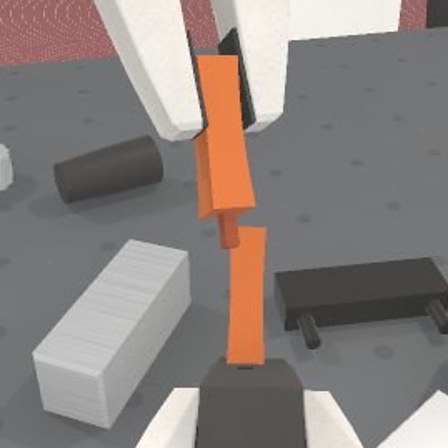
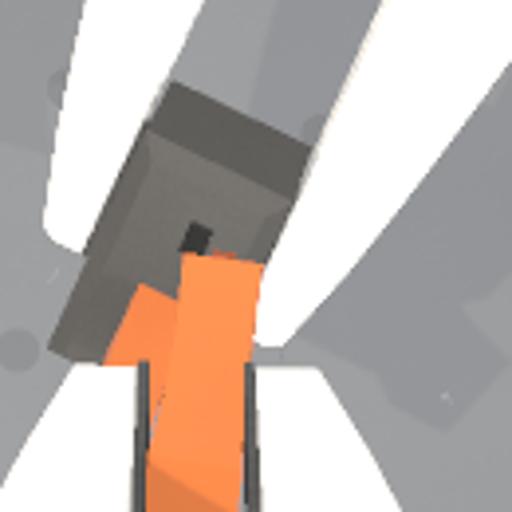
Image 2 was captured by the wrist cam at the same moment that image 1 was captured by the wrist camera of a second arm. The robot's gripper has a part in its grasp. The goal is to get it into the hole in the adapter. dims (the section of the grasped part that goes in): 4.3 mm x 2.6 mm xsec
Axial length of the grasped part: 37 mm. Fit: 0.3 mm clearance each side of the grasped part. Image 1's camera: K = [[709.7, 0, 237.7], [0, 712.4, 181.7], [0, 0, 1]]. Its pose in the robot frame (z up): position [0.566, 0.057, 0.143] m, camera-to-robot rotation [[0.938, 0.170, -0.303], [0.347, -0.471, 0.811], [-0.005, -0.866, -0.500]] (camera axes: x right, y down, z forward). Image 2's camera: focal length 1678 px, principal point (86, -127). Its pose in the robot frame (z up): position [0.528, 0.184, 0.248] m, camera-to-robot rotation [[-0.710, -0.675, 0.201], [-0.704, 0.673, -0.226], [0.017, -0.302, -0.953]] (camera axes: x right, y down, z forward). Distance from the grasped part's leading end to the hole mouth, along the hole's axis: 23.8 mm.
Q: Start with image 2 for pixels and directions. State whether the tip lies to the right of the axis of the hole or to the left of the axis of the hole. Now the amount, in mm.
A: right, 3.9 mm
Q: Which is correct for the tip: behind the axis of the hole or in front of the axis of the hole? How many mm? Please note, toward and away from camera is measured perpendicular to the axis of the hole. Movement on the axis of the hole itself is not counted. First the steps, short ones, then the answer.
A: Image 2: tip at (223, 267), hole at (196, 241)
Image 1: tip at (230, 247), hole at (245, 368)
Let g be the gap along the axis, d the offset away from image 2's camera, and s the offset to the right in image 2
s ≈ 3.9 mm
In image 2 it looks 1.3 mm out along the axis: 0.53 g + 0.85 d - 0.01 s = 1.3
In image 1 it looks 22.3 mm out along the axis: 0.99 g + 0.1 d - 0.01 s = 22.3
Solving: g = 23.9 mm, d = -13.3 mm
Answer: in front, 13.3 mm
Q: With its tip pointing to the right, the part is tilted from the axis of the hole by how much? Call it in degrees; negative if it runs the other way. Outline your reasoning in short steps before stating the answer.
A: Tip at (223, 267)
30 mm back along its center line: (196, 462)
If it were straight, that would be at (159, 436)
The difference has a component of 44.2 px to the right
At about 11.17 px/mm, that's 44.2 / 11.17 = 4.0 mm
Its back end leans asin(4.0 / 30) = 8° that way, so its tip points to the left
Answer: -8
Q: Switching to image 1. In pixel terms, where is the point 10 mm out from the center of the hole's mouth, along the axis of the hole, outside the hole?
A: (245, 318)
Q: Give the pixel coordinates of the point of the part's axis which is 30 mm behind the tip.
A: (213, 97)
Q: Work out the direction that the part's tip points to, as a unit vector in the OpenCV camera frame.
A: [0.11, 0.98, -0.18]
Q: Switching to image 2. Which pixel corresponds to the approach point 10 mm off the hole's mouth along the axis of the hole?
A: (178, 283)
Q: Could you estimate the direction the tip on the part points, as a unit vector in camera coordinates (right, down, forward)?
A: [0.16, -0.38, 0.91]
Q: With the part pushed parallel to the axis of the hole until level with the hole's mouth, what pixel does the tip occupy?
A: (261, 166)
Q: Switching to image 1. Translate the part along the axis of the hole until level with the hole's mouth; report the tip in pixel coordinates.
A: (227, 375)
